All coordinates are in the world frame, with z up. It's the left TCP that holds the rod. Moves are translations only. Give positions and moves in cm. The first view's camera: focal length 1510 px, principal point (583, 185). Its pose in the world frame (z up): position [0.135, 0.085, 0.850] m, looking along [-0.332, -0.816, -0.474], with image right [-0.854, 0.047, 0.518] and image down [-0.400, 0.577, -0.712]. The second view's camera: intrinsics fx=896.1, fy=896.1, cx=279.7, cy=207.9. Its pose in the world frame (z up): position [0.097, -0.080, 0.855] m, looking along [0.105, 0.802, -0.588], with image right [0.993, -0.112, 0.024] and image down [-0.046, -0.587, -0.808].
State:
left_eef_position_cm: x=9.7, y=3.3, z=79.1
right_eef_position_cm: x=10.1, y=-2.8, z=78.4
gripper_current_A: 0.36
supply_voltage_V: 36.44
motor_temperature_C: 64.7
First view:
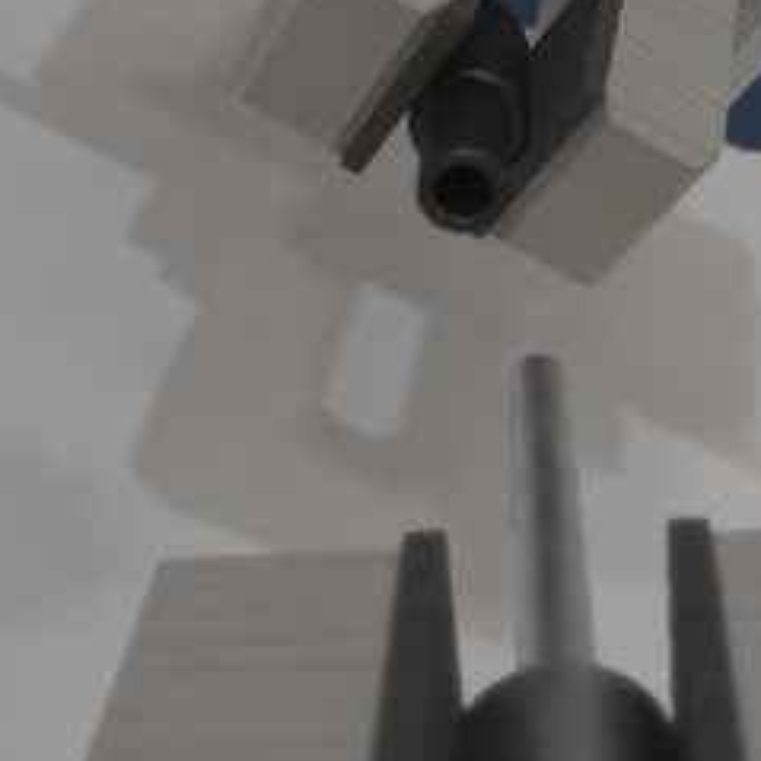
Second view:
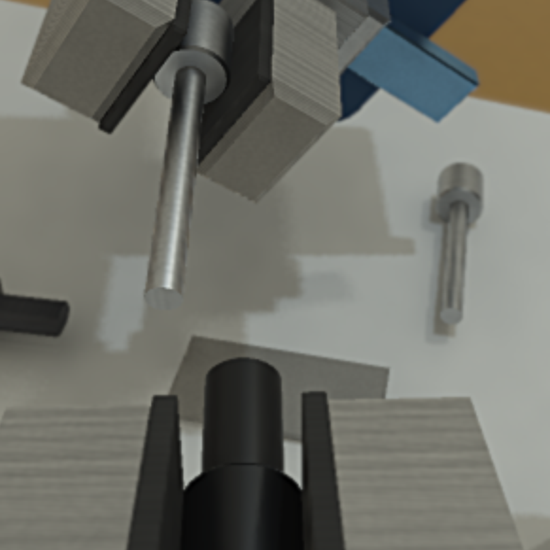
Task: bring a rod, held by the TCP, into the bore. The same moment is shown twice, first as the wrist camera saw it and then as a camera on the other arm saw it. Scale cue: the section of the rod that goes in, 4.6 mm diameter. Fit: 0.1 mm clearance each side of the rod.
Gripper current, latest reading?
0.36 A
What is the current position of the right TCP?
x=10.1, y=-2.8, z=78.4
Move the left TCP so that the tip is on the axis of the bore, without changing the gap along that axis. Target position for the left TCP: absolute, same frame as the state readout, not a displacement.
x=10.6, y=3.2, z=79.5
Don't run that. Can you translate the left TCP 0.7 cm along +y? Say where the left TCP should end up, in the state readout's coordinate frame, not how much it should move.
x=9.7, y=4.0, z=79.1
